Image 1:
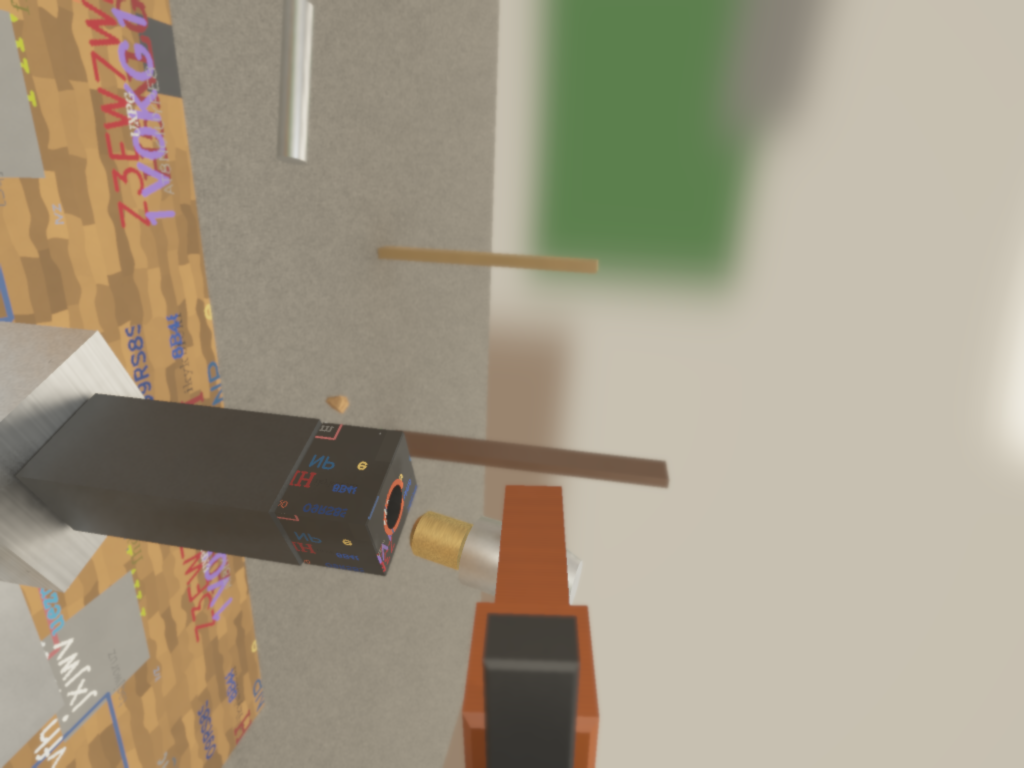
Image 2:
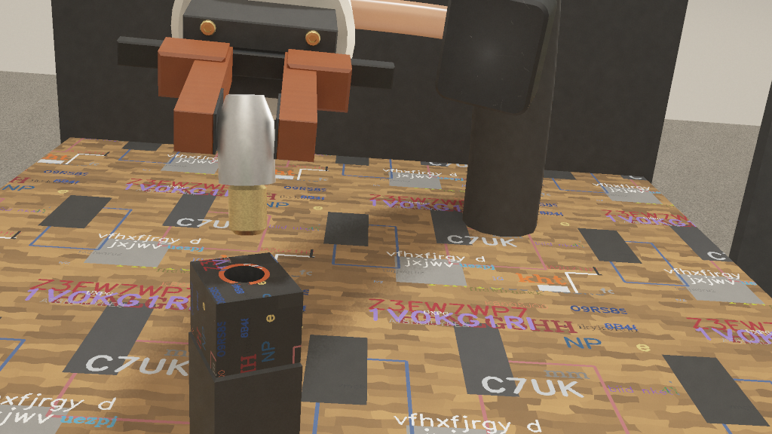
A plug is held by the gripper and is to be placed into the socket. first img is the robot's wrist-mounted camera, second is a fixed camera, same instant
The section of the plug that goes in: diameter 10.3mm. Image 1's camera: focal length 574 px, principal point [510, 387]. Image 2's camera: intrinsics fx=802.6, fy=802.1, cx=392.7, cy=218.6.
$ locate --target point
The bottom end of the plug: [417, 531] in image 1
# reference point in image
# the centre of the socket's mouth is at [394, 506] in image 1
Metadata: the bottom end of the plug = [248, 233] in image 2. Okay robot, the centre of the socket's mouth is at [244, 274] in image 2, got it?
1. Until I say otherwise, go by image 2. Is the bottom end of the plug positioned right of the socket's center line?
yes
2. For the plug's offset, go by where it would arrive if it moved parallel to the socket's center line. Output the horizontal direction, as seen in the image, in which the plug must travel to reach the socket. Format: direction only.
left
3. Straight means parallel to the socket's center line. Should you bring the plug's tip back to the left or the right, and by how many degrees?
The left, 2°
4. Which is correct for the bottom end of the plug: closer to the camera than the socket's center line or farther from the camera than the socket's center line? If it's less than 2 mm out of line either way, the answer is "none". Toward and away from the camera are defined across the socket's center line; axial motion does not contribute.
farther
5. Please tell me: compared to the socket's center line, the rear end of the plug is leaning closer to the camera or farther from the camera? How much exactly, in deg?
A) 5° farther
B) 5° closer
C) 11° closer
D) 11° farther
D
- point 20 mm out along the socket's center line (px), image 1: [474, 517]
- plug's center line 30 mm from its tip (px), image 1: [542, 572]
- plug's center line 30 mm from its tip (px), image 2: [245, 122]
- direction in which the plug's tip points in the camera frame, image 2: [-0.01, 0.99, 0.17]
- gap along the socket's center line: 8.6 mm
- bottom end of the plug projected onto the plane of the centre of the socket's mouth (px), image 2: [247, 261]
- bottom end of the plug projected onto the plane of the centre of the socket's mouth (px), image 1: [381, 526]
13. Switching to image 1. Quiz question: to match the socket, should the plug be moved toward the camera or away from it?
Away from it
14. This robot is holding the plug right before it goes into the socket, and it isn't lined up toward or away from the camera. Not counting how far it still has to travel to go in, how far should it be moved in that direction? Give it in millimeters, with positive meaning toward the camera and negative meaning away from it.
-6.5 mm
